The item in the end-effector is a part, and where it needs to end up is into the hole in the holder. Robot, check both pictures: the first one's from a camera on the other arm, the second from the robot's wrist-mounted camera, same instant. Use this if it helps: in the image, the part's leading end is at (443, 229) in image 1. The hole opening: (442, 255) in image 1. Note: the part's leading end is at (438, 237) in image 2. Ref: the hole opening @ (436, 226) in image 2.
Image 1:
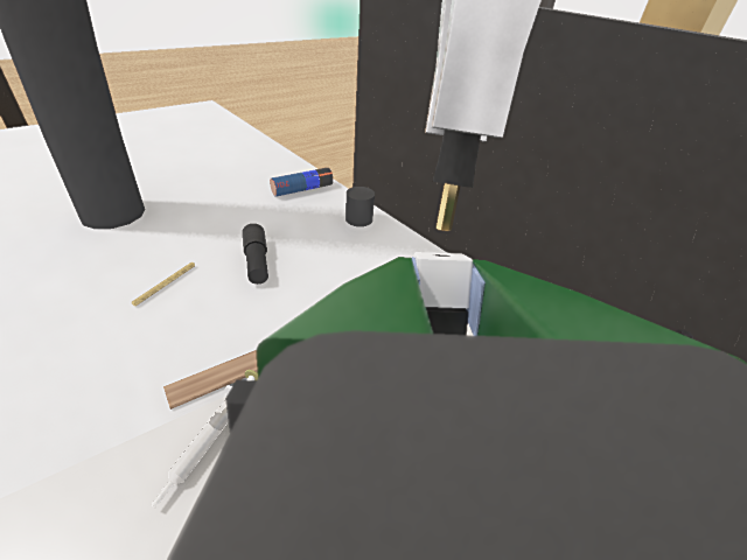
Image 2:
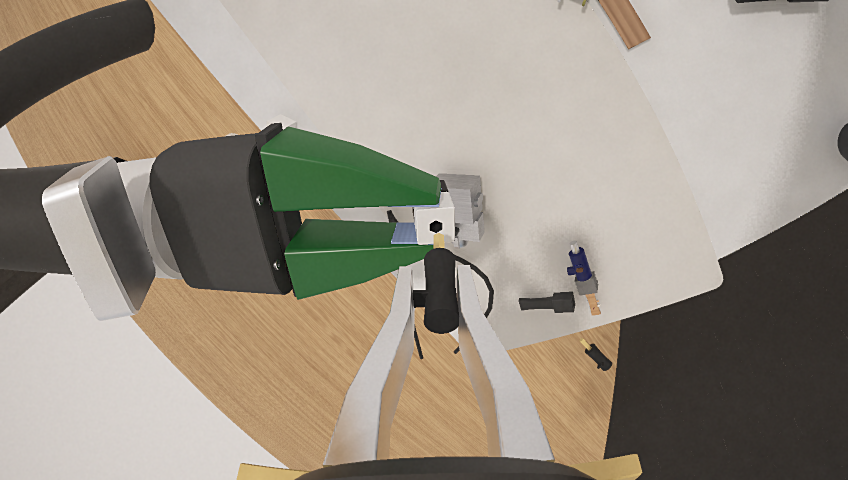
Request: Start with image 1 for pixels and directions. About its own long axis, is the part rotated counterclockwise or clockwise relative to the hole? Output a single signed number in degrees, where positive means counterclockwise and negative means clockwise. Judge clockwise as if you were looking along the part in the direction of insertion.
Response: 0

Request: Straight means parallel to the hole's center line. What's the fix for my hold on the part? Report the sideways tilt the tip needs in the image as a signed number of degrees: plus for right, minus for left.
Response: 7°

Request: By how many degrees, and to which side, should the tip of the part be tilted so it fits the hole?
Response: 7° to the right

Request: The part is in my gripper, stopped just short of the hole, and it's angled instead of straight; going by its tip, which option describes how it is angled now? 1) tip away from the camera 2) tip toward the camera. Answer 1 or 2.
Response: 1

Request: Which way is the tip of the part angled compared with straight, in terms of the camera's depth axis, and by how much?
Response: Away from the camera, 5°
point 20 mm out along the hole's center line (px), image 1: (446, 193)
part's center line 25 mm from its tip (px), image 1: (459, 149)
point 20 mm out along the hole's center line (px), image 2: (442, 252)
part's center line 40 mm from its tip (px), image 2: (441, 311)
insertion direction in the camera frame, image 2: [-0.10, -0.52, 0.85]
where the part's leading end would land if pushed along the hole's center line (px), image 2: (436, 226)
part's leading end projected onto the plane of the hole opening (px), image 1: (442, 255)
